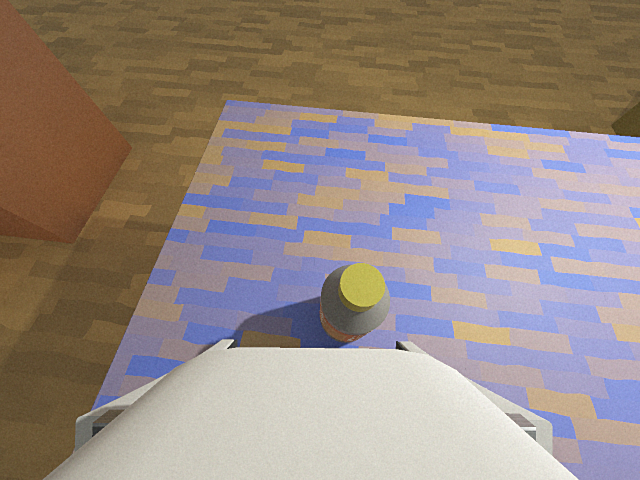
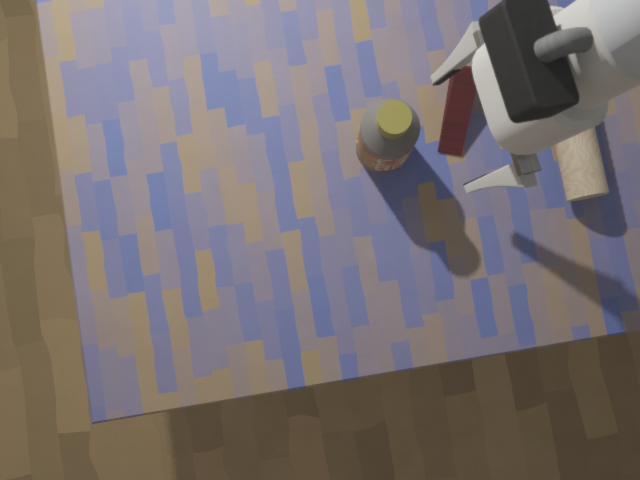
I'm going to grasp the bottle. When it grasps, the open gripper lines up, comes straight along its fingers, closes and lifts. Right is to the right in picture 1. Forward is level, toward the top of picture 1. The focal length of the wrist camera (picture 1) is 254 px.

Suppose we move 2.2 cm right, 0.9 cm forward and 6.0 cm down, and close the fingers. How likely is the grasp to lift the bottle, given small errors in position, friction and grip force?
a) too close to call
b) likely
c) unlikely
c

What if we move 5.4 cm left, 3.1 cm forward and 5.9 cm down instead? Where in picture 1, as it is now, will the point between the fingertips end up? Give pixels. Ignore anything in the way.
(247, 308)

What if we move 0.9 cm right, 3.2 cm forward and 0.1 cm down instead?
(332, 287)

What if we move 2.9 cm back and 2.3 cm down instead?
(316, 406)

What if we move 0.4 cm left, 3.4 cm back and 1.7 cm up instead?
(306, 437)

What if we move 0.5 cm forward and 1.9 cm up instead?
(316, 332)

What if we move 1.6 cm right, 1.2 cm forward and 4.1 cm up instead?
(356, 308)

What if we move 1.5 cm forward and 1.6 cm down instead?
(316, 320)
